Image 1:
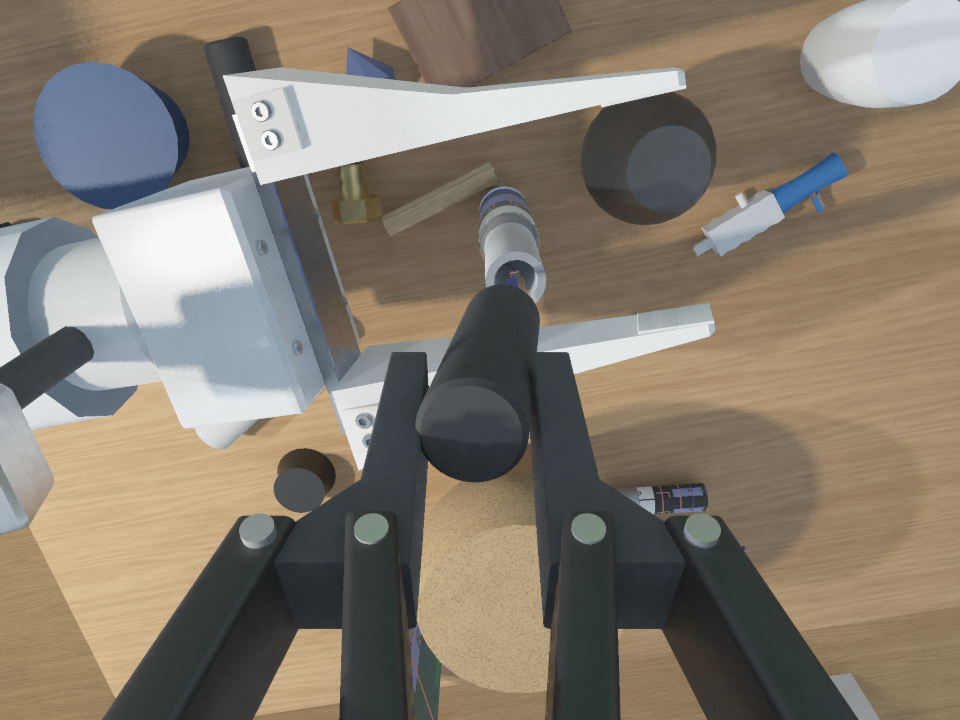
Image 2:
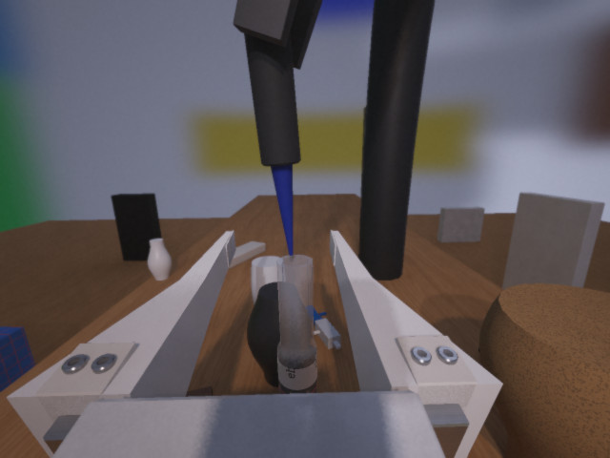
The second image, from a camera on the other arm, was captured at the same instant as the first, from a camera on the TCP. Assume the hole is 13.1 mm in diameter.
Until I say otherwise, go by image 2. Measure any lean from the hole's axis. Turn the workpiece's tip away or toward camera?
toward
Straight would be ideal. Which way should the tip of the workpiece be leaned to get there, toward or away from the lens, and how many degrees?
Toward the lens, 5°
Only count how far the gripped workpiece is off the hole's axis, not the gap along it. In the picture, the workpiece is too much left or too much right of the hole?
Too much left
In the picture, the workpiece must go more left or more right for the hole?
More right
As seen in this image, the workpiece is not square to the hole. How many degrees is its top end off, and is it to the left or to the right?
4 degrees, to the left
